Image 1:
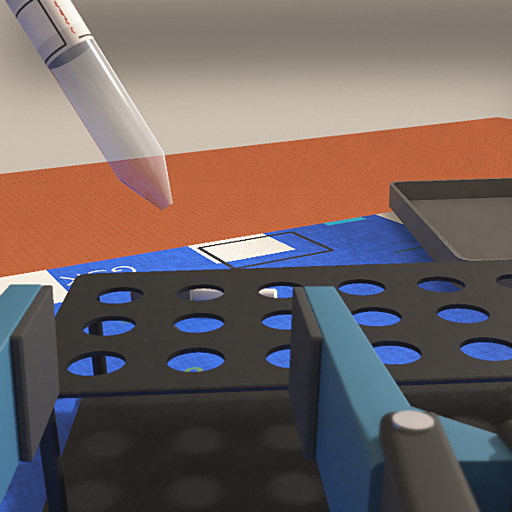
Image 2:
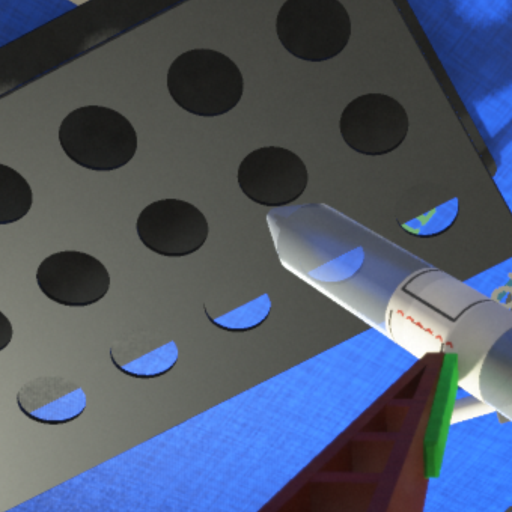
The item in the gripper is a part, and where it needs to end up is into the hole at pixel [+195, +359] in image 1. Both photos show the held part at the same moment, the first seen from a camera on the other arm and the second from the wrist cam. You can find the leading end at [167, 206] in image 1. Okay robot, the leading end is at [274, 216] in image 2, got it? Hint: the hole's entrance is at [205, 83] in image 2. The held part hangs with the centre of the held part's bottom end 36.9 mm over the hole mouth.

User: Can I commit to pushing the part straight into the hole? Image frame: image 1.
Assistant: Not yet. Swing the part's rear end 28.8° right and 13.2° toward the camera, pivoting on its leading end. Shift the part 0.50 cm right and 1.72 cm toward the camera. Then guide it straight in.
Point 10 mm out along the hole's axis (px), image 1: [193, 324]
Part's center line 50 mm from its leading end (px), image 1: [60, 36]
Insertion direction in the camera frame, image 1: [0.02, 0.92, 0.39]
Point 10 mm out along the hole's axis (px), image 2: [202, 102]
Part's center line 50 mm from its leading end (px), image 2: [439, 319]
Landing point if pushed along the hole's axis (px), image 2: [274, 132]
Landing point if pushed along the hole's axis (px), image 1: [175, 335]
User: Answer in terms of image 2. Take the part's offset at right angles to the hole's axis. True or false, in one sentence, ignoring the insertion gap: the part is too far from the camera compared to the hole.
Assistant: True, it is too far from the camera.
